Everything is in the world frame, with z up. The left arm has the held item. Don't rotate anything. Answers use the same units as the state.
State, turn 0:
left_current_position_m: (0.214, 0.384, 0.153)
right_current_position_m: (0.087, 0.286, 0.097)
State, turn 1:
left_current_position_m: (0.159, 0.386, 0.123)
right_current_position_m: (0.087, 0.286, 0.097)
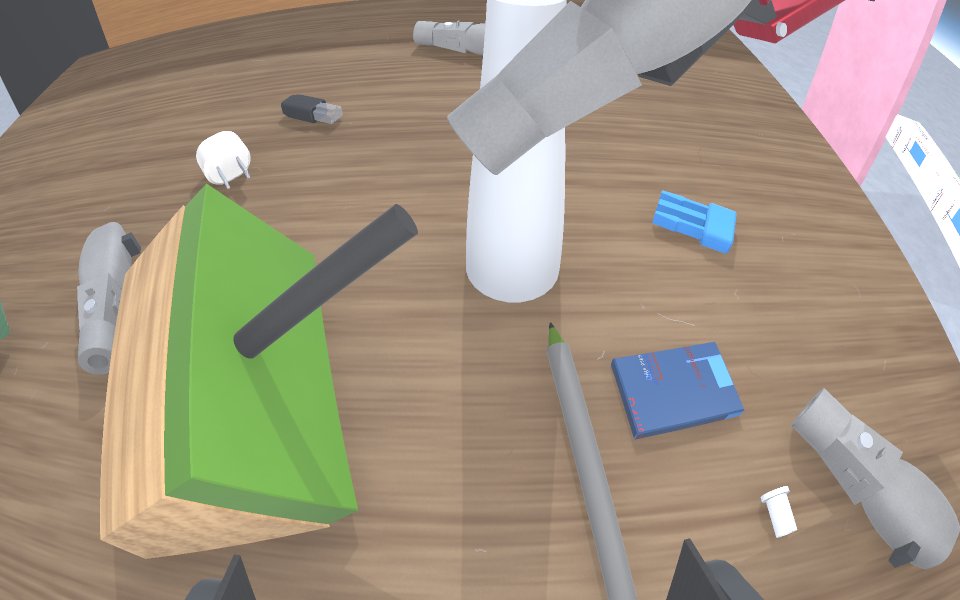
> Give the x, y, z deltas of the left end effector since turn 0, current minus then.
(-0.055, 0.002, -0.030)

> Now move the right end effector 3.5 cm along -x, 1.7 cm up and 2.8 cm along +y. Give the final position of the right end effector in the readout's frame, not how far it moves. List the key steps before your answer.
Now at (0.087, 0.286, 0.097)
Move by (-0.035, 0.028, 0.017)
x: 0.087 - 0.035 = 0.052
y: 0.286 + 0.028 = 0.314
z: 0.097 + 0.017 = 0.114
Final answer: (0.052, 0.314, 0.114)
